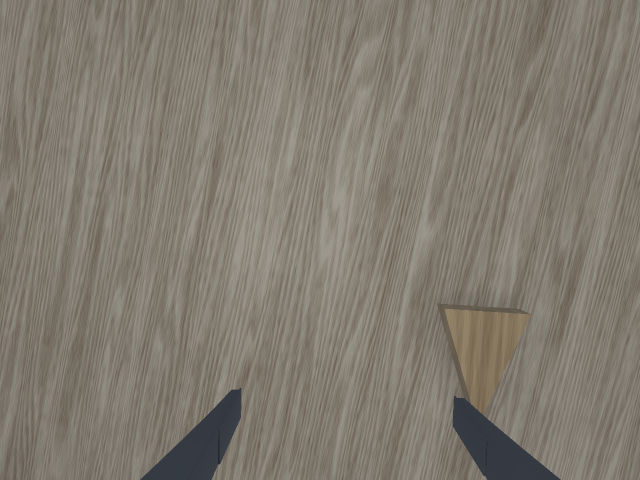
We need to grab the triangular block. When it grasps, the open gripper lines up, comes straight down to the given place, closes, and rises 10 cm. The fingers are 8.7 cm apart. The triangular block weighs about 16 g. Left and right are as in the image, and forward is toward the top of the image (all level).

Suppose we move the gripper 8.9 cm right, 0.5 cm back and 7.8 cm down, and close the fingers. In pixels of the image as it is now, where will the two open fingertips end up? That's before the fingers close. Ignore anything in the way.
(410, 347) and (548, 352)

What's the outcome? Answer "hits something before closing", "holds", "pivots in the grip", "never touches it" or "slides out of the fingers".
holds
